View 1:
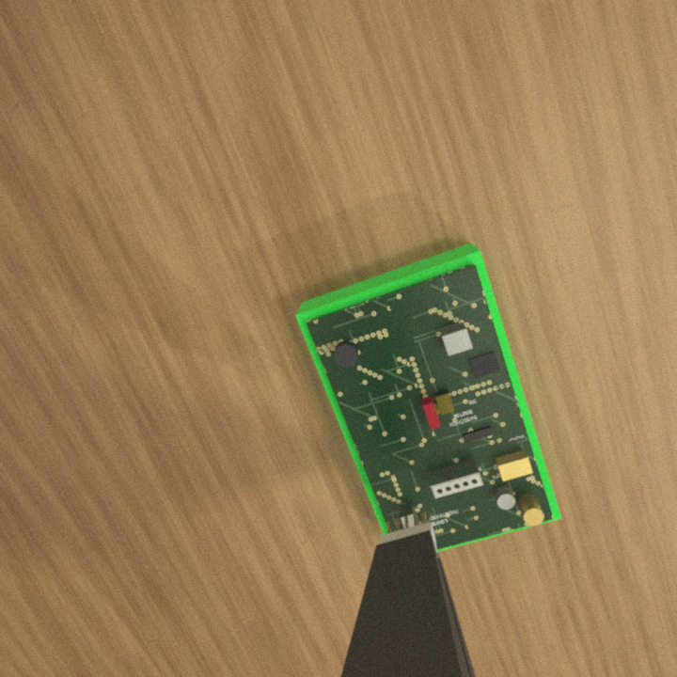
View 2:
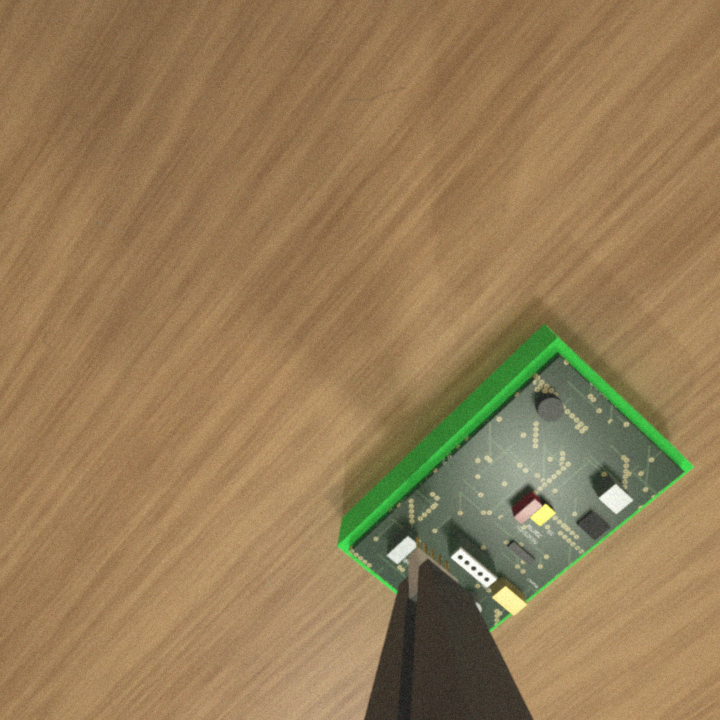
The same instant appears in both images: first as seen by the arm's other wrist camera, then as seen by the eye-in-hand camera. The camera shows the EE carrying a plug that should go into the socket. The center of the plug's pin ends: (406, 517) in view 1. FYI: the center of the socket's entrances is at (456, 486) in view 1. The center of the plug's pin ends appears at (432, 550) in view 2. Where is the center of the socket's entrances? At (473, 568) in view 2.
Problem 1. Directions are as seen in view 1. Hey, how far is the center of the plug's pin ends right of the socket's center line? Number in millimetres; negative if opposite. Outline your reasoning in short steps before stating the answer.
Tip at (406, 517), socket at (456, 486)
Gap along the axis ≈ 6.9 mm
Pushed straight in, it lands at (405, 503)
Its miss has a component of 53.8 px left
Scale that way ≈ 3.52 px/mm
Offset = 53.8 / 3.52 = 15.3 mm
=> -15.3
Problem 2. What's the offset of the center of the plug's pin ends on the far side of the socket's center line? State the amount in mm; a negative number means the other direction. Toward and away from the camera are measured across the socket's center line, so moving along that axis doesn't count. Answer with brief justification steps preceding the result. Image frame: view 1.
View 1: tip at (406, 517), socket at (456, 486)
View 2: tip at (432, 550), socket at (473, 568)
Let g be the gap along the axis, d the offset away from view 1's camera, and s the offset to the right in view 1
s ≈ -15.3 mm
In view 1 it looks 5.4 mm out along the axis: 0.53 g + 0.84 d + 0.07 s = 5.4
In view 2 it looks -9.8 mm across the axis (right is positive): -0.9 d + 0.45 s = -9.8
Solving: g = 7.1 mm, d = 3.2 mm
=> 3.2
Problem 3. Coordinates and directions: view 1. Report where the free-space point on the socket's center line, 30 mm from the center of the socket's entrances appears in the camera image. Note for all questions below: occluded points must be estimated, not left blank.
(473, 555)
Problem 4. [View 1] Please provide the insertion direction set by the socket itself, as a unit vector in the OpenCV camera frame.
[0.06, -0.29, 0.95]
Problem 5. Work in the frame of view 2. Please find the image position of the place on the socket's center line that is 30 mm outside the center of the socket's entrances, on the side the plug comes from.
(488, 649)
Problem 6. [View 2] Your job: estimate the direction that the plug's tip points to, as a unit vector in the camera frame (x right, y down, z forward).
[0.06, -0.29, 0.95]
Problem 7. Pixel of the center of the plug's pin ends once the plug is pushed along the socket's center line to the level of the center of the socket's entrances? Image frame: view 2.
(430, 535)
